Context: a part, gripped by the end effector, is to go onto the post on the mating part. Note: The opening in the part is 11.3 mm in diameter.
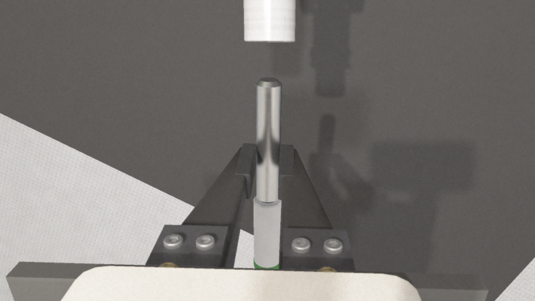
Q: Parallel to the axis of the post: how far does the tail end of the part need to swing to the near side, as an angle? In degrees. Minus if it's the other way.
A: 12
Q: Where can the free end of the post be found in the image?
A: [268, 79]
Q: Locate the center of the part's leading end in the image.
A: [269, 41]
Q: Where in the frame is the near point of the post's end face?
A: [268, 82]
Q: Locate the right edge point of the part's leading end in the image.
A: [294, 41]
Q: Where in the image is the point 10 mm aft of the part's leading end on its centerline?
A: [269, 13]
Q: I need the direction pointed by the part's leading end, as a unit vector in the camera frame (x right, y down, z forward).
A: [-0.01, 0.96, 0.27]
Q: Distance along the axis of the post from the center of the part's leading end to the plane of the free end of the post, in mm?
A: 14.2 mm
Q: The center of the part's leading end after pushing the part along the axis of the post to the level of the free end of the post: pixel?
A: [269, 78]
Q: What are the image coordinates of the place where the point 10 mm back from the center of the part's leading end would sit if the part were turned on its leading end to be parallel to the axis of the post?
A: [269, 13]
